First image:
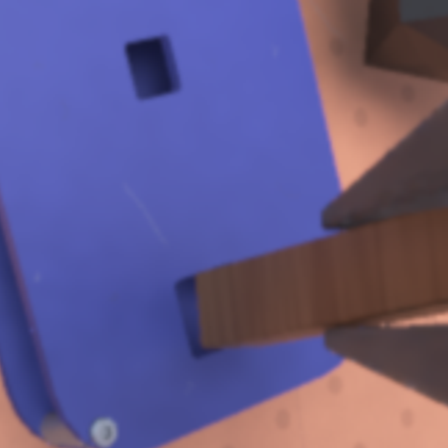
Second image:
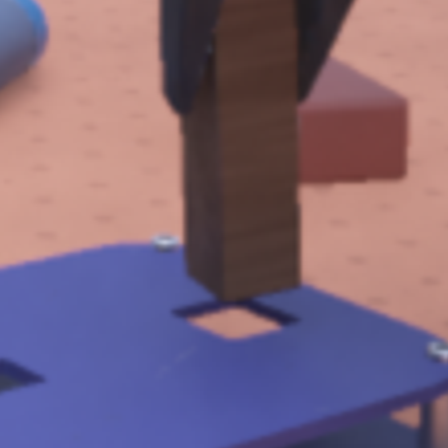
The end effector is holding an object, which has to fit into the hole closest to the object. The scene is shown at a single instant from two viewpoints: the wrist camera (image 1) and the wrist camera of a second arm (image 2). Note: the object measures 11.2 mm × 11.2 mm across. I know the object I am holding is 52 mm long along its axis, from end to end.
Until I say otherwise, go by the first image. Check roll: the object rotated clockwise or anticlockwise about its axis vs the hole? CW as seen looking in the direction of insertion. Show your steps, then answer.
Across its tip, its midline runs from [224, 275] to [230, 345]
Matched to the hole, that would run from [217, 276] to [238, 343]
So it's rolled about 16° clockwise
=> clockwise

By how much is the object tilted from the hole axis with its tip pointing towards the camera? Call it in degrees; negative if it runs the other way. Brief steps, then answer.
If it were straight, the object would be seen about 39° from end-on
It's seen about 38° from end-on
Its back end leans 39 - 38 = 1° nearer to the camera, so its tip points further from the camera
=> -1

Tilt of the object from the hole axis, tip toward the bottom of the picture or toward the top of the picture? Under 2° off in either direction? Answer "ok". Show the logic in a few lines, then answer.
Tip at [227, 310]
30 mm back along its center line: [374, 276]
If it were straight, that would be at [382, 300]
The difference has a component of 23.8 px toward the top of the picture
At about 8.04 px/mm, that's 23.8 / 8.04 = 3.0 mm
Its back end leans asin(3.0 / 30) = 6° that way, so its tip points toward the bottom of the picture
=> down

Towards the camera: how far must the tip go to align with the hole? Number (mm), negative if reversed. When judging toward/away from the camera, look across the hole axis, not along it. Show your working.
The first image: tip at [227, 310], hole at [214, 310]
The second image: tip at [243, 281], hole at [235, 315]
Let g be the gap along the axis, d the offset away from the first image's camera, and s the offset downward in the first image
s ≈ 0.2 mm
In the first image it looks 2.0 mm out along the axis: 0.63 g + 0.78 d = 2.0
In the second image it looks 4.1 mm out along the axis: 0.95 g + 0.28 d + 0.16 s = 4.1
Solving: g = 4.6 mm, d = -1.2 mm
=> -1.2

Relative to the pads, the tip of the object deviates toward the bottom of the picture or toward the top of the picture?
down

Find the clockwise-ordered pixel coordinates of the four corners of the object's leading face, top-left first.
[196, 275], [252, 275], [258, 344], [202, 346]

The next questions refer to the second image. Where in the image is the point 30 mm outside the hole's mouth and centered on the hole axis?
[246, 78]

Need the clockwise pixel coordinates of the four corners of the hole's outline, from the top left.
[165, 311], [238, 293], [305, 320], [232, 339]

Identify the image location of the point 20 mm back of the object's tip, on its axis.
[238, 126]

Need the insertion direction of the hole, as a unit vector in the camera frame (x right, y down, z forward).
[-0.04, 1.00, 0.09]

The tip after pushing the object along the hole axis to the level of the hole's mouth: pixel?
[241, 318]

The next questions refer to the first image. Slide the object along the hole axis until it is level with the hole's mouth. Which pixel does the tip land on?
[207, 311]

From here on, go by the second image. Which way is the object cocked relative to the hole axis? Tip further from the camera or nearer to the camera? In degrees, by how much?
4° further

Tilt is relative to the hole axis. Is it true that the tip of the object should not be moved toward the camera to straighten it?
No

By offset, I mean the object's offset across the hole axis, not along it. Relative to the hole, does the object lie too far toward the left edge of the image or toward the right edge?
It lies too far toward the right edge.

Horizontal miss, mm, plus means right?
0.8 mm
